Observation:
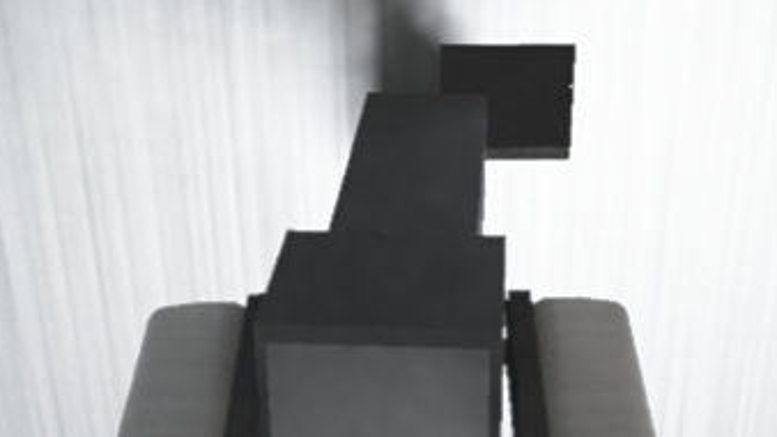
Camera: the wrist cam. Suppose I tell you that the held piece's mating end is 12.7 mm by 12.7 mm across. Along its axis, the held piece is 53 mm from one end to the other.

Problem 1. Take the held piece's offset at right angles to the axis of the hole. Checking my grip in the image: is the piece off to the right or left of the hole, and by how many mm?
Left, 9.0 mm

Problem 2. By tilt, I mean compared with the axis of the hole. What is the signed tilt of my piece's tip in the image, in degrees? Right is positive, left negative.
4°

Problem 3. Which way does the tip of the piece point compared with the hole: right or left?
Right

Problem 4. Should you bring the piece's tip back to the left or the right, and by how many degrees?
The left, 4°

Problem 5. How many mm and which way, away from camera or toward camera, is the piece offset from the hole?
3.1 mm away from the camera.

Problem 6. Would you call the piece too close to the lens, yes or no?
No

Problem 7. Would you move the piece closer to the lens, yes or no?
Yes

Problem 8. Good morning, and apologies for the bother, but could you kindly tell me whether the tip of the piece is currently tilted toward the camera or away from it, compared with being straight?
Away

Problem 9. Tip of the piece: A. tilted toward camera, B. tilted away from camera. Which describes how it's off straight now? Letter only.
B
